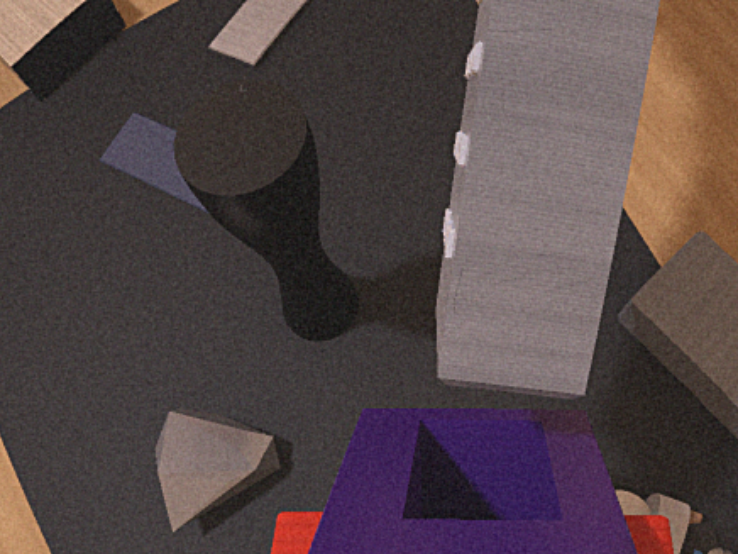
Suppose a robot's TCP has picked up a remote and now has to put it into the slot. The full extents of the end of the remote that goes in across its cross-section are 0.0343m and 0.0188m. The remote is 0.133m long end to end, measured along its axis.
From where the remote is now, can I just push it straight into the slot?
Not yet. Swing the remote's back end 7 degrees left, pivoting on its leading end. Roll it 3 degrees clockwise, as seen from its back end. Move the remote 2 mm left and 3 mm to the near side. Then push it straight in.
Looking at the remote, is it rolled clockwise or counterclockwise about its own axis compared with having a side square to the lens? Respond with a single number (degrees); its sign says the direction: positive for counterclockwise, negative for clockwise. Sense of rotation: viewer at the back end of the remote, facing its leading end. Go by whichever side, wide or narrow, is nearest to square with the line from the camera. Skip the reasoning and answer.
8
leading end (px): x=499, y=353
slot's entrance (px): x=481, y=462
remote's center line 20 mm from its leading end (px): x=521, y=220
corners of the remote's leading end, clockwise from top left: x=442, y=318, x=539, y=330, x=571, y=399, x=446, y=384
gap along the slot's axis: 16 mm
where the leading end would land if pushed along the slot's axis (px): x=496, y=454
